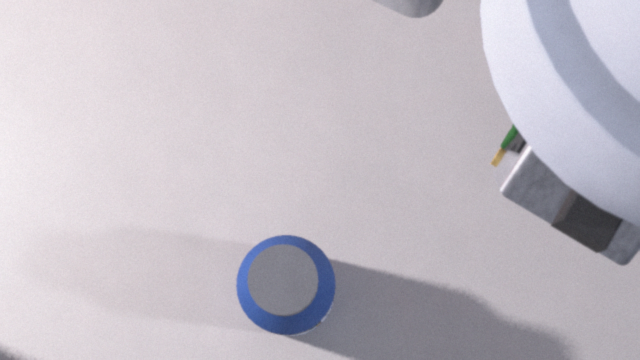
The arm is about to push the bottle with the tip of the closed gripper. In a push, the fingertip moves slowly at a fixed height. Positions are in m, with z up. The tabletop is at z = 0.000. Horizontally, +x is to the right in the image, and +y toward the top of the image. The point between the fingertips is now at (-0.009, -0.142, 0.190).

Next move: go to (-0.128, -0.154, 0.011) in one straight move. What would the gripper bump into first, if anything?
The bottle
